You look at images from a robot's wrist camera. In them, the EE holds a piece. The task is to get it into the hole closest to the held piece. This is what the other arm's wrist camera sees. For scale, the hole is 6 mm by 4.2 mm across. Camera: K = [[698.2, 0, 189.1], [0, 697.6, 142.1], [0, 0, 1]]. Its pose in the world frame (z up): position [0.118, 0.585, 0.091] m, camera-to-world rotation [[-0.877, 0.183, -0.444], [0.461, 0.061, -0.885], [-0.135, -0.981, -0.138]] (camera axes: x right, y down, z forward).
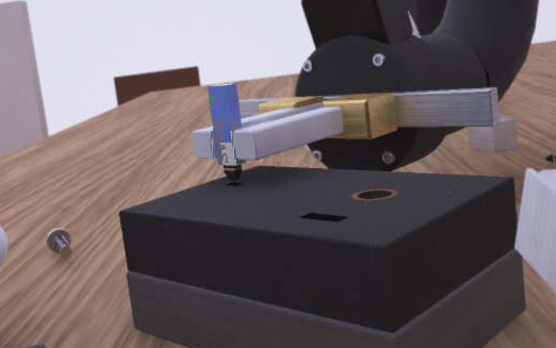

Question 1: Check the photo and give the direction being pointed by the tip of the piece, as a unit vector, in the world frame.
[0.00, 0.00, -1.00]
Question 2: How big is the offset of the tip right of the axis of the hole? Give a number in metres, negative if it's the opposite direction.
0.0000
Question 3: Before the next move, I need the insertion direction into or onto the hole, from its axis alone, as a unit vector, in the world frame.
[0.00, 0.00, -1.00]
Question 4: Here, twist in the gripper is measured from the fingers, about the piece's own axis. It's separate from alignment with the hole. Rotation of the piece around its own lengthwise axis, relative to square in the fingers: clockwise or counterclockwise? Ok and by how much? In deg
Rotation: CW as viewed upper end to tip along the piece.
Can't tell exactly from this view: probably between 10.0 degrees clockwise and 23.0 degrees counterclockwise. I'd look again from closer, or from another side.
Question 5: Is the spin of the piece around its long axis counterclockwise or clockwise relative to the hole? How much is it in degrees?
Unclear from this view: probably between 4.0 degrees clockwise and 29.0 degrees counterclockwise. A closer look or another angle would help.
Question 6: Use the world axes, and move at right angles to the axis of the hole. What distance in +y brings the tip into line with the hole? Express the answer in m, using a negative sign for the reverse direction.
0.0000
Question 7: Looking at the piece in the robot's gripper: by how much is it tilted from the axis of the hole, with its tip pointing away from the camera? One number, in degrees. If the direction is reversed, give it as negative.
0.0
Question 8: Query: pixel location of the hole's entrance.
[234, 184]
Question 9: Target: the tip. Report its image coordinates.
[234, 180]
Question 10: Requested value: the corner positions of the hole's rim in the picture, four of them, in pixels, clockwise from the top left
[224, 185], [232, 182], [245, 183], [237, 186]
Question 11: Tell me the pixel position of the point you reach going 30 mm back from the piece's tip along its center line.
[222, 93]
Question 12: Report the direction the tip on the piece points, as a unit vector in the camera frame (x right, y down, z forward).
[0.14, 0.98, 0.14]
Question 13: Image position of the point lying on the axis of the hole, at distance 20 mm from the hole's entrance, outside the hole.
[227, 127]
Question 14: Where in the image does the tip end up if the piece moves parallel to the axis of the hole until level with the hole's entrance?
[234, 184]
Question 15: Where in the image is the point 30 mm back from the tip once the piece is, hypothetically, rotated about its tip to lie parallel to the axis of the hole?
[222, 93]
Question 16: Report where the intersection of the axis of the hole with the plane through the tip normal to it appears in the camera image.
[234, 180]
